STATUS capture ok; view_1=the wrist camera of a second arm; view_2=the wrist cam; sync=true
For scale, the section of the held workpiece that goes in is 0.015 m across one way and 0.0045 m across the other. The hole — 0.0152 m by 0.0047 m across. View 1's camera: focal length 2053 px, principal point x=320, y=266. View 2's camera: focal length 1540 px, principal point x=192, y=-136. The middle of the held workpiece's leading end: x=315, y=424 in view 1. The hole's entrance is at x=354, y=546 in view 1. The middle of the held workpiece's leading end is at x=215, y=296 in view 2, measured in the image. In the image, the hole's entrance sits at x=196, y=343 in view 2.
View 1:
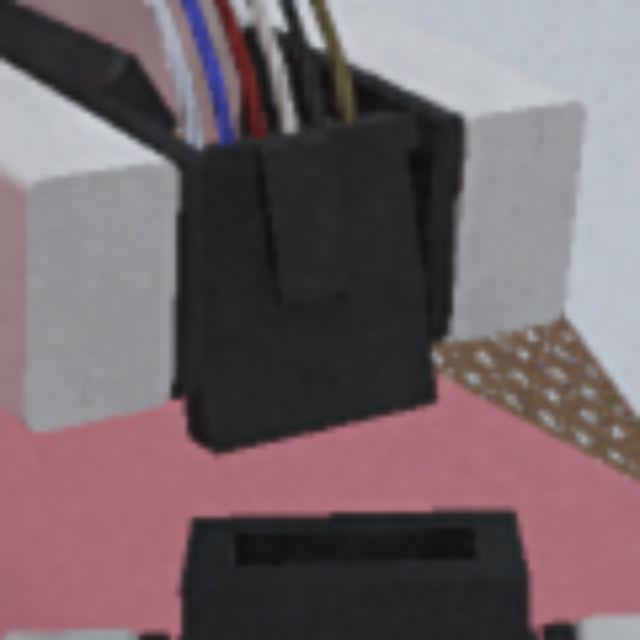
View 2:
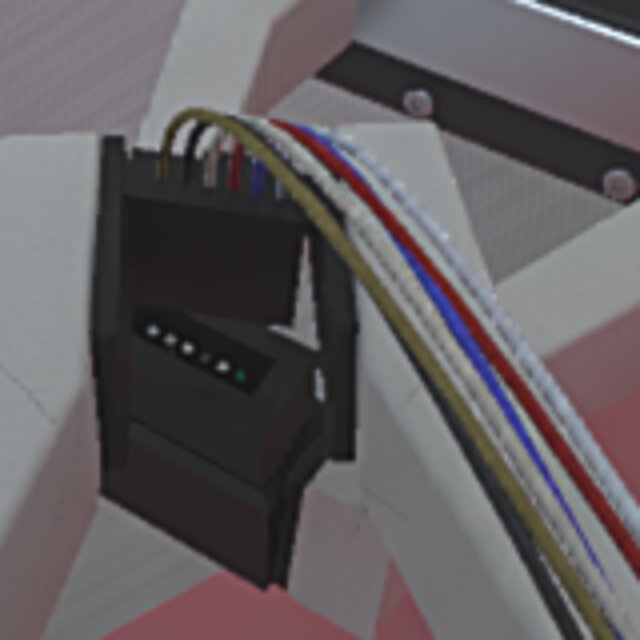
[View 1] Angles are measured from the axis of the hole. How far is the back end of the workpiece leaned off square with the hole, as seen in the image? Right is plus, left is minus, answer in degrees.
-6°

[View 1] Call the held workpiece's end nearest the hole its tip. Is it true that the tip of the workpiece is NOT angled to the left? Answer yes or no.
yes

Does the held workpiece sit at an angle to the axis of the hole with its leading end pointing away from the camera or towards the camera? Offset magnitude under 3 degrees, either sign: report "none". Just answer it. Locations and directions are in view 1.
Towards

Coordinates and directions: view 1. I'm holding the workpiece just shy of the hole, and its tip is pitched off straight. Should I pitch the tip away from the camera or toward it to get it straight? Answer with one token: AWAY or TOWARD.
AWAY

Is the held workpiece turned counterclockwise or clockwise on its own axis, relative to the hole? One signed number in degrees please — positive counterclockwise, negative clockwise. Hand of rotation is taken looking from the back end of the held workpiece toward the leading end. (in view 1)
23

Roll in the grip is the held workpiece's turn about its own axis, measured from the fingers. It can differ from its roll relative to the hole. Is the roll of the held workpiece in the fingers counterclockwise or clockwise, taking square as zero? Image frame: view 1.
Clockwise

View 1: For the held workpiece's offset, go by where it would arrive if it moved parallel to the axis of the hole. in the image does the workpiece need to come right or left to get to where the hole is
right
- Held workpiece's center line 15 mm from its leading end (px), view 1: x=281, y=185
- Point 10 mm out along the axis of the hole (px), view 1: x=349, y=396
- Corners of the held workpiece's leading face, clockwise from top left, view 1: x=189, y=443, x=409, y=393, x=439, y=405, x=213, y=458
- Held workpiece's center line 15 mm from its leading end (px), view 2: x=220, y=205
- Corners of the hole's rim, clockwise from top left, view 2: x=144, y=293, x=277, y=360, x=251, y=396, x=117, y=326
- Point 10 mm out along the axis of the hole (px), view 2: x=195, y=274
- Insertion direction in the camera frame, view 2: [0.01, 0.82, 0.58]
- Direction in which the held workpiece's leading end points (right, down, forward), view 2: [-0.02, 0.72, 0.69]
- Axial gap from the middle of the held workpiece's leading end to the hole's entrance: 8.3 mm
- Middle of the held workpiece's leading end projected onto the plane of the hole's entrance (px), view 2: x=215, y=352
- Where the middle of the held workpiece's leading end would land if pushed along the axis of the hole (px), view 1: x=319, y=547
